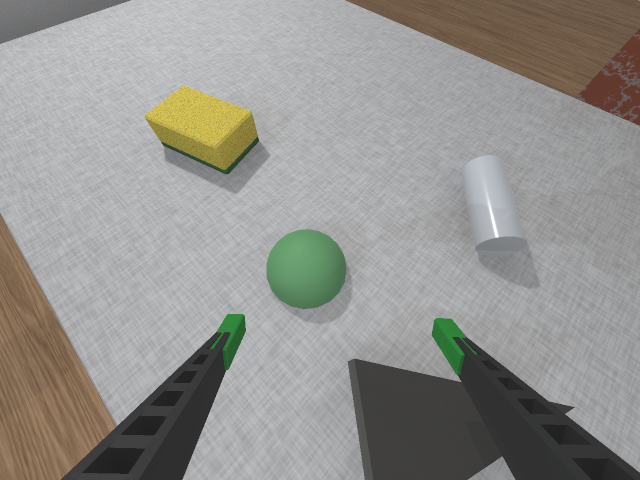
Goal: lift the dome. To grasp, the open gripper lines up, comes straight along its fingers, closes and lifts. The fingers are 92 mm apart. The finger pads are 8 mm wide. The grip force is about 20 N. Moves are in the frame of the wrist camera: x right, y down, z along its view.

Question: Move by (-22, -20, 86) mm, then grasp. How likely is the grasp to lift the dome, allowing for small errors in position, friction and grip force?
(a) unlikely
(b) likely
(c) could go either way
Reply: c
